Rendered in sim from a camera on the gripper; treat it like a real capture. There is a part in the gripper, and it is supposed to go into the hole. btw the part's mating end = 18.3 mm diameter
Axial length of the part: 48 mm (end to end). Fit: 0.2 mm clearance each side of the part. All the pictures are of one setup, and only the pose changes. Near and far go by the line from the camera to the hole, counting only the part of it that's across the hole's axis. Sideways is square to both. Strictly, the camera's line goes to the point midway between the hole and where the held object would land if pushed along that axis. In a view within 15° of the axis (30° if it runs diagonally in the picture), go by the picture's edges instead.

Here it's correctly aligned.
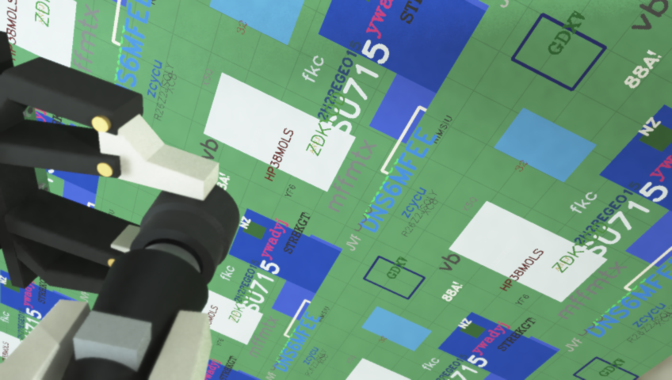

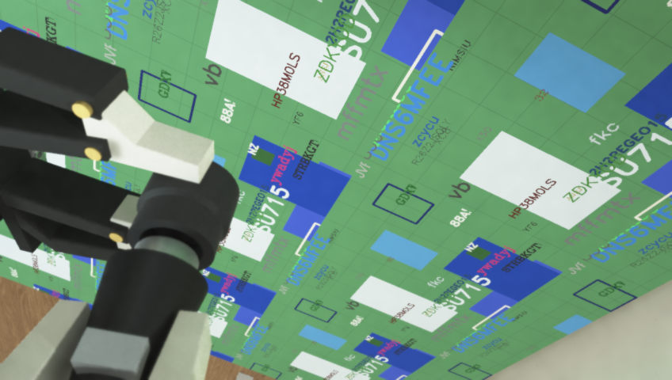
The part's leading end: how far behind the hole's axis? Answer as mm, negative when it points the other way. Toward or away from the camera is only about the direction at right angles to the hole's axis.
-0.1
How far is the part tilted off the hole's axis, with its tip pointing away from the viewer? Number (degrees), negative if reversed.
0
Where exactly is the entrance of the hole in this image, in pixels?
(171, 247)
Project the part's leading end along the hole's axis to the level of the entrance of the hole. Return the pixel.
(171, 247)

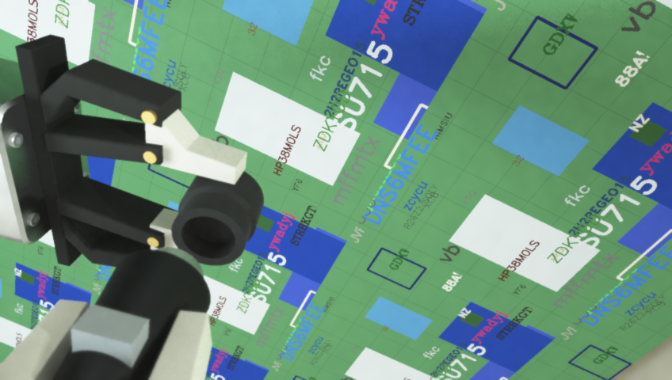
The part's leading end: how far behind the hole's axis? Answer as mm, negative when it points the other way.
-3.1
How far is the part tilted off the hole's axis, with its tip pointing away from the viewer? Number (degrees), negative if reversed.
3
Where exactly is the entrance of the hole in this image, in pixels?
(208, 238)
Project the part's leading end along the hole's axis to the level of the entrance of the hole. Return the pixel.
(198, 226)

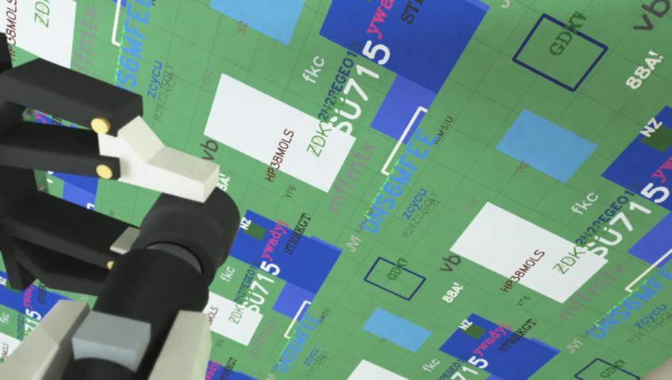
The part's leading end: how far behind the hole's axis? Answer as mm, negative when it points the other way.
0.1
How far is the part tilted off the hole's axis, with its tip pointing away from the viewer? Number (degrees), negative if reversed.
-1
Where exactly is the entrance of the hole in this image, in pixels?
(172, 265)
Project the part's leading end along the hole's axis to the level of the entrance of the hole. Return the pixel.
(171, 265)

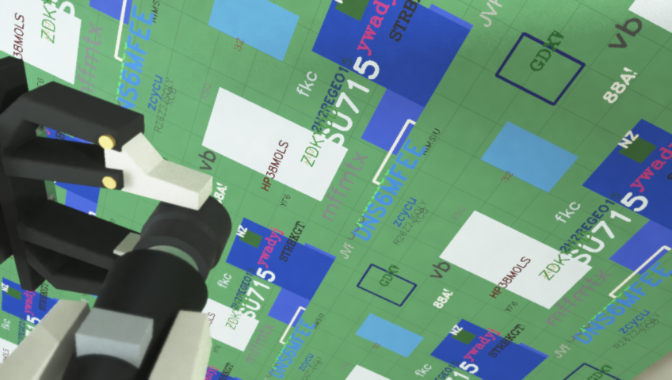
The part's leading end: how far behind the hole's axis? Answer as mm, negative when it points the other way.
-11.5
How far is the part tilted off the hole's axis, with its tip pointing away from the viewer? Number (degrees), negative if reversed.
2
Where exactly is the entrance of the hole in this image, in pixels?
(169, 266)
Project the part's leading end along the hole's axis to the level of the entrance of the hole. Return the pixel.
(182, 244)

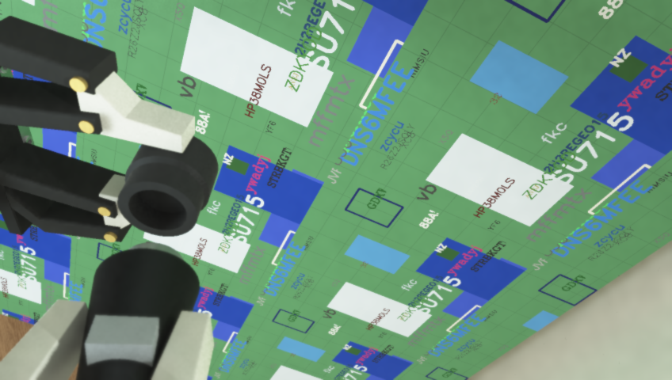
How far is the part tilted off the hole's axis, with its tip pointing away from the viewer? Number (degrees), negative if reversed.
11
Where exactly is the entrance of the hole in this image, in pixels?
(157, 210)
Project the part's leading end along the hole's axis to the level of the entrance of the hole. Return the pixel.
(174, 213)
